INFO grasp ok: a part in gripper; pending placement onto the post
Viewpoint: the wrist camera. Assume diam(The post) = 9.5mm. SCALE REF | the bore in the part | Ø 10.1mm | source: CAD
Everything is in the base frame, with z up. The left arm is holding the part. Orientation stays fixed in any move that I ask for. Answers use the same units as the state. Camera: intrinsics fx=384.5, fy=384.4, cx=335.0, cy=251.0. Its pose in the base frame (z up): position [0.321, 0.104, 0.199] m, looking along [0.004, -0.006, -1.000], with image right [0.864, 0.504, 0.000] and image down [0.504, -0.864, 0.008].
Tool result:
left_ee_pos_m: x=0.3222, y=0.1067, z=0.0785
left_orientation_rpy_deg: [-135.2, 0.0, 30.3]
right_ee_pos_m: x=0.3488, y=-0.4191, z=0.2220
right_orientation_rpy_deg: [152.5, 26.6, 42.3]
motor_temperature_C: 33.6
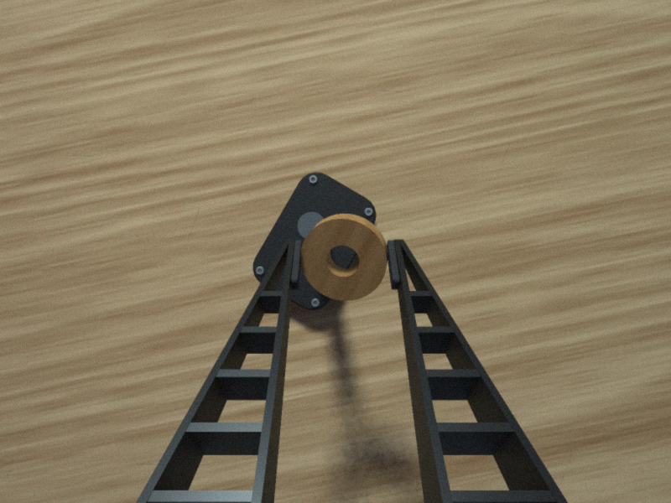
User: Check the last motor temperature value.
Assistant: 33.6 C
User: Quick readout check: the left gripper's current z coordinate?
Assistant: 0.0785 m
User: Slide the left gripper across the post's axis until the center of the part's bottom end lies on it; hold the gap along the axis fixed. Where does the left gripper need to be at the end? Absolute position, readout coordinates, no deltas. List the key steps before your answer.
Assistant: Now at x=0.3222, y=0.1067, z=0.0785
Move by x=-0.0146, y=0.0023, z=0.0000
x: 0.3222 - 0.0146 = 0.3076
y: 0.1067 + 0.0023 = 0.1090
z: 0.0785 + 0.0000 = 0.0785
So: x=0.3076, y=0.1090, z=0.0785
